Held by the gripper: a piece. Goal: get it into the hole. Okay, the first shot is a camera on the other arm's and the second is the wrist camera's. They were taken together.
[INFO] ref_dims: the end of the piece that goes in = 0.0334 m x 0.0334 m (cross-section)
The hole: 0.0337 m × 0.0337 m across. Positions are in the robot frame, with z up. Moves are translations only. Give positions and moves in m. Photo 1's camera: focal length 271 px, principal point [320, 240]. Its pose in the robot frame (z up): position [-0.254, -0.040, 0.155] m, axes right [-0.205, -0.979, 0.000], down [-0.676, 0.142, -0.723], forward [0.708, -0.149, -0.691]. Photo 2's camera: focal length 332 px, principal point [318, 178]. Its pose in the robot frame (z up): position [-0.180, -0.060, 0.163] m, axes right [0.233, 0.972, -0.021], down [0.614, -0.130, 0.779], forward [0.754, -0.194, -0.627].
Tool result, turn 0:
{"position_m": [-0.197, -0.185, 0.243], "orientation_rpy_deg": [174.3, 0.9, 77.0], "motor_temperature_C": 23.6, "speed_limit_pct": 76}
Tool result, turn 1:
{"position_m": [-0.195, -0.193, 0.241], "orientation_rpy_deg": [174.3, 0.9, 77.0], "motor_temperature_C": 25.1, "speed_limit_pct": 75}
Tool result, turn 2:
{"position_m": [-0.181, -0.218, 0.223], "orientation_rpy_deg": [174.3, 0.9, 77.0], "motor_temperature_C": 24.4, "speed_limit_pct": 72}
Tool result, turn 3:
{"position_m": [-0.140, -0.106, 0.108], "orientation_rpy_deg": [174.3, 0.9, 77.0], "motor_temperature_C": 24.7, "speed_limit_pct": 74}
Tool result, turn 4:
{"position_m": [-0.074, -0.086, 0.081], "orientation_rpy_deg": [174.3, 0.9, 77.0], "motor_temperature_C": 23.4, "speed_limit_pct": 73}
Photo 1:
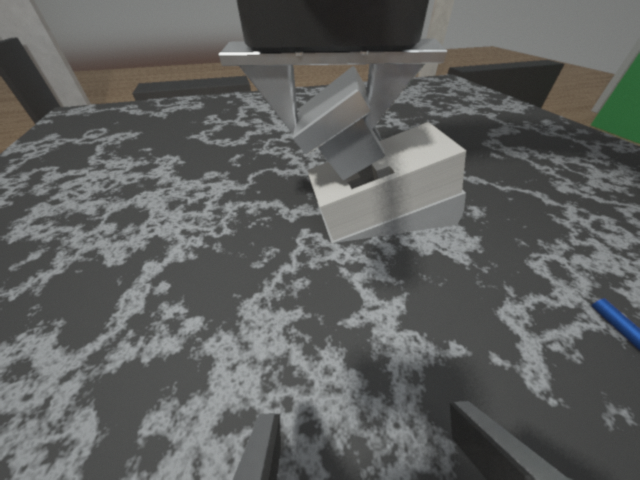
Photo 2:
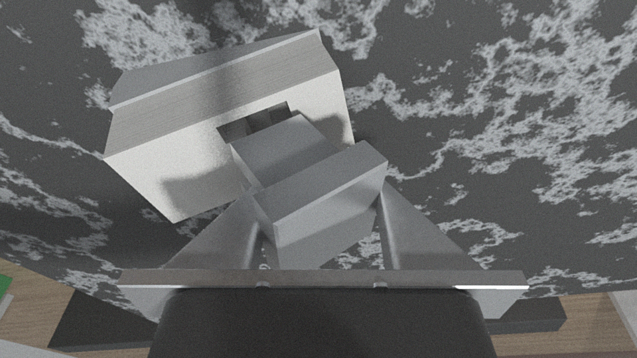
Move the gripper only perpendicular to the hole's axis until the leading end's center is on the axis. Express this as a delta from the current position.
[0.001, -0.001, 0.000]
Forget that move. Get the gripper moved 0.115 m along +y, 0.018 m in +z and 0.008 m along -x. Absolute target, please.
[-0.082, 0.029, 0.099]
